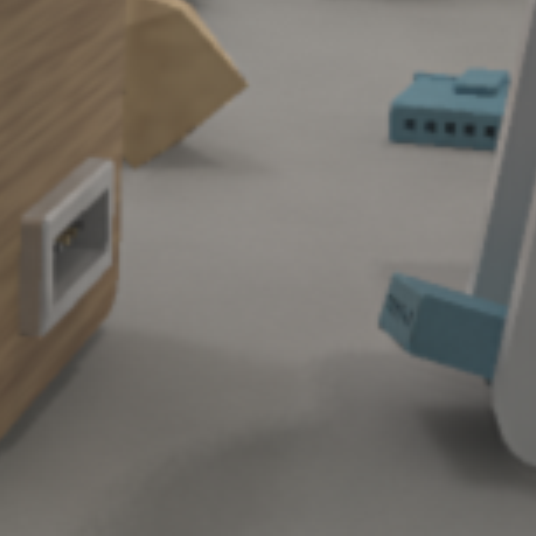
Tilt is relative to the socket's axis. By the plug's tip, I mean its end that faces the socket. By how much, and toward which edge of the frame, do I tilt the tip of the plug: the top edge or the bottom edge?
12° toward the bottom edge
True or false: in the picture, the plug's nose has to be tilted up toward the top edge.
False
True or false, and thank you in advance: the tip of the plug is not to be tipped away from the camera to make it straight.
False
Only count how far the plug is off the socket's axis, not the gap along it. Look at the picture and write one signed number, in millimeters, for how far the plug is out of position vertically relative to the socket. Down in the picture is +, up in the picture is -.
+3.2 mm
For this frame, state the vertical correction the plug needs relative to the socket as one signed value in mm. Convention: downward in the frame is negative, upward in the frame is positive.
+3.2 mm
